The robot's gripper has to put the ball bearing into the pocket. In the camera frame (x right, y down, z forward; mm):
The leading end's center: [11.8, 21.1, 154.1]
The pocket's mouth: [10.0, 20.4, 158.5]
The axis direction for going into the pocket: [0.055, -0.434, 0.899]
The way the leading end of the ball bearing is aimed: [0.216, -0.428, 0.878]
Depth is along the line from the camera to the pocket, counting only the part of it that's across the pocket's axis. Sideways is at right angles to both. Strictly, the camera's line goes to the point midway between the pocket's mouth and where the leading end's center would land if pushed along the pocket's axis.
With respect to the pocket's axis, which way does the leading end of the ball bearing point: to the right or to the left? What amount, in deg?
right, 9°
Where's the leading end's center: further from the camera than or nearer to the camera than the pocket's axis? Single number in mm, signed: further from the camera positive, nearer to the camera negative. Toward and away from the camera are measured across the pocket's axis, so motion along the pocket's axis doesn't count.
-1.2
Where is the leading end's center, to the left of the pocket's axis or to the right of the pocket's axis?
right
